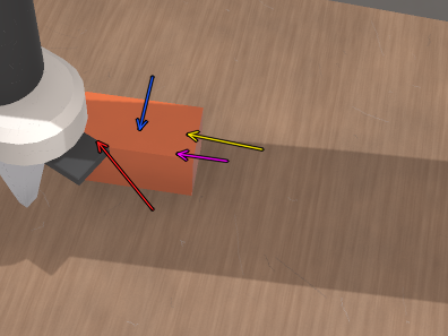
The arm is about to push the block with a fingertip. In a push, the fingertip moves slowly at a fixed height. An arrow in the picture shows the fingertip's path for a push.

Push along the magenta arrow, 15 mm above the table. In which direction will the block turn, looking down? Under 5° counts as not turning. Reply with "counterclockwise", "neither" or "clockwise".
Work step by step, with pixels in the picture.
The push goes from (227, 161) to (178, 154).
In the picture, it goes mostly left.
The center of mass is at (138, 143). Projected to the push's height, it's at (139, 148).
The push's line passes through the center of mass.
Pushing left, through the center of mass, slides it with almost no turn.
Answer: neither
